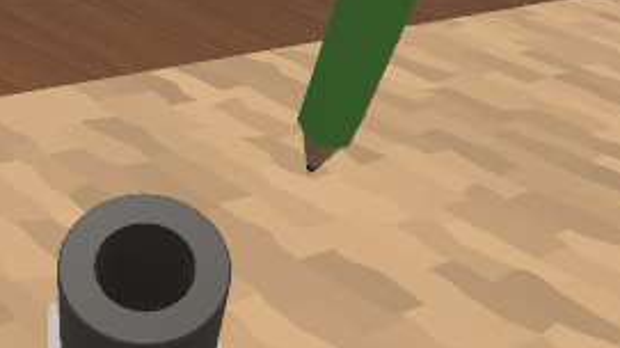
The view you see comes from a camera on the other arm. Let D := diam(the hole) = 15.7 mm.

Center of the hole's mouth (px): [145, 266]
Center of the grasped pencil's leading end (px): [310, 170]
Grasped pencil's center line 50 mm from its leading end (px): [370, 17]
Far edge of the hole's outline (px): [155, 223]
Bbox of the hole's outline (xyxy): [94, 223, 195, 311]
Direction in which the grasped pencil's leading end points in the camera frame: [-0.13, 0.34, 0.93]
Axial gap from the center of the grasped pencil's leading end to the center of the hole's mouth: 8 mm
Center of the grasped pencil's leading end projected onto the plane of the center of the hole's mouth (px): [302, 196]
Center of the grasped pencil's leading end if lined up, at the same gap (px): [147, 241]
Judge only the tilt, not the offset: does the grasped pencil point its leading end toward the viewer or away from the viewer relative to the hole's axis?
Away
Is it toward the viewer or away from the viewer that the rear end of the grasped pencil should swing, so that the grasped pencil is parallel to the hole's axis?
Away
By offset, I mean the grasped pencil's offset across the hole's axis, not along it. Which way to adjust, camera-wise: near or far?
Near.
